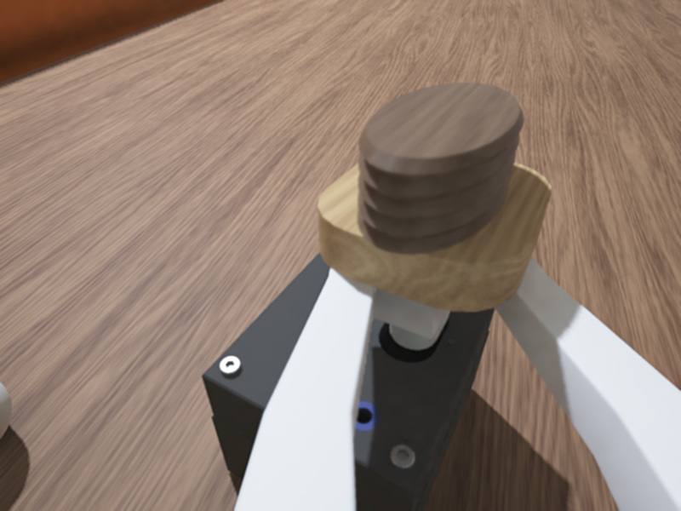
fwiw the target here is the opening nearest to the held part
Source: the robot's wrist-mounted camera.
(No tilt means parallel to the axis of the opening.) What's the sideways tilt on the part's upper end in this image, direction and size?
Left, 2°

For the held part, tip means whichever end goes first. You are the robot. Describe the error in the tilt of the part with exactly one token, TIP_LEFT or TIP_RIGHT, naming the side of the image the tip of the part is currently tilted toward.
TIP_RIGHT

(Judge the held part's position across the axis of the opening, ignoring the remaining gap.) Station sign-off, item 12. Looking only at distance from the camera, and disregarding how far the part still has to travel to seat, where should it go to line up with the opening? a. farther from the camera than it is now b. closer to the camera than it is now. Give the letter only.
b

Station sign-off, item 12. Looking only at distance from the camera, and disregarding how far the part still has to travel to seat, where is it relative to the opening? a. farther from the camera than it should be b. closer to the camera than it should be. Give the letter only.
a

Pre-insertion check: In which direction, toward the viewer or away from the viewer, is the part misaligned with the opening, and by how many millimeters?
Away from the viewer, 1 mm

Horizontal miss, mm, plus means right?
1 mm

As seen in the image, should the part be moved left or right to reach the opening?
Left

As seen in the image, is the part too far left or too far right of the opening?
Too far right

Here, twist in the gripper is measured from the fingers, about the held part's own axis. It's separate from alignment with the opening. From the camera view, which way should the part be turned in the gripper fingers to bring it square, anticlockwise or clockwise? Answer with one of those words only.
anticlockwise

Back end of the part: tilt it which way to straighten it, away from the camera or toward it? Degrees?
Toward the camera, 4°

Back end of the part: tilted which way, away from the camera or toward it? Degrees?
Away from the camera, 4°
